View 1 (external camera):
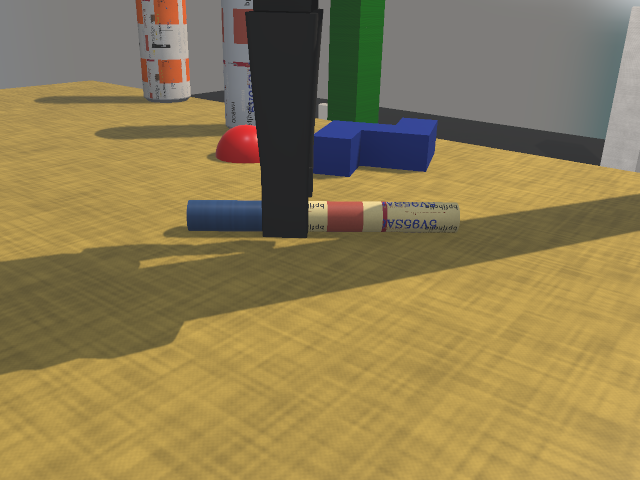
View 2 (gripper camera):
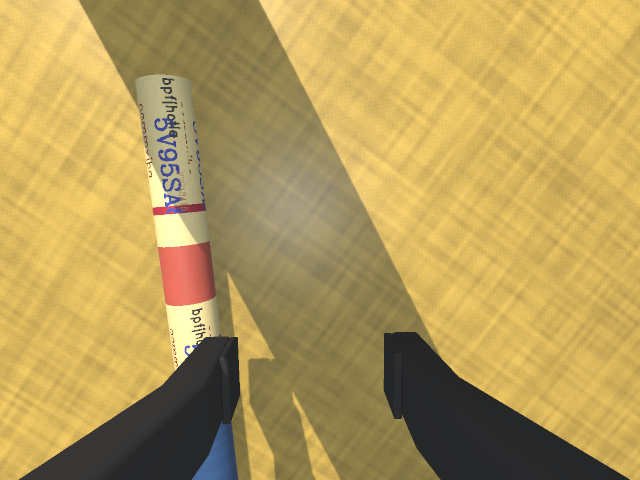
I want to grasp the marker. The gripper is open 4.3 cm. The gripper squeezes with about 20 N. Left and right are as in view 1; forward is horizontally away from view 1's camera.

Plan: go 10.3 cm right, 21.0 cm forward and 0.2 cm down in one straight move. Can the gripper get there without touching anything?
No
